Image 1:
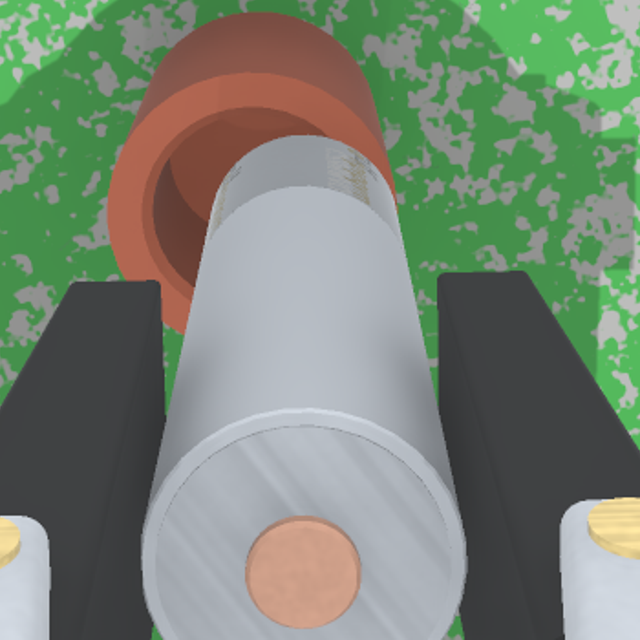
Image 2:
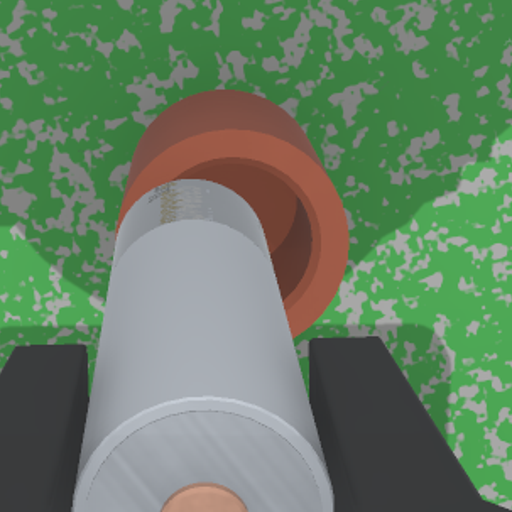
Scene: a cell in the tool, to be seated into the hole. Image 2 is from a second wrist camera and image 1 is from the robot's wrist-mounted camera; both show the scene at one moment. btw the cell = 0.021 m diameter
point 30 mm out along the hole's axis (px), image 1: (244, 317)
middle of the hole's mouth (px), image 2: (232, 244)
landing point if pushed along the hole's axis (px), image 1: (303, 214)
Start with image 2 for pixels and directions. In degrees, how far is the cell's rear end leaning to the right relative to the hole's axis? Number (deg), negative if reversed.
1
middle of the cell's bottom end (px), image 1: (304, 224)
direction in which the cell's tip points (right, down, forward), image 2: [-0.03, -0.18, 0.98]
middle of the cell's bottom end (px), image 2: (190, 251)
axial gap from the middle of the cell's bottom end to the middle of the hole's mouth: 3.6 mm
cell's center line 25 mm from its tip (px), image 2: (194, 316)
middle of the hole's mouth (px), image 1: (252, 214)
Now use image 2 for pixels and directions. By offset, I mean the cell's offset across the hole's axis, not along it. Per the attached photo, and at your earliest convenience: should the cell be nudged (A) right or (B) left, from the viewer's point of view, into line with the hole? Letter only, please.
A
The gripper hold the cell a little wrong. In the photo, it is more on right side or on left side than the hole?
Left side
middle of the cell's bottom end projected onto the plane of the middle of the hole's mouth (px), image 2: (190, 244)
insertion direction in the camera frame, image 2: [-0.02, -0.16, 0.99]
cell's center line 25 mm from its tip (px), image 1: (304, 306)
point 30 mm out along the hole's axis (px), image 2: (242, 316)
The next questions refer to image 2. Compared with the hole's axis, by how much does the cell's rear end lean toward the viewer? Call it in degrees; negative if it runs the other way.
-1
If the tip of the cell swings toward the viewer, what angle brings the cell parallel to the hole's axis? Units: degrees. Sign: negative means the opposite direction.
-1
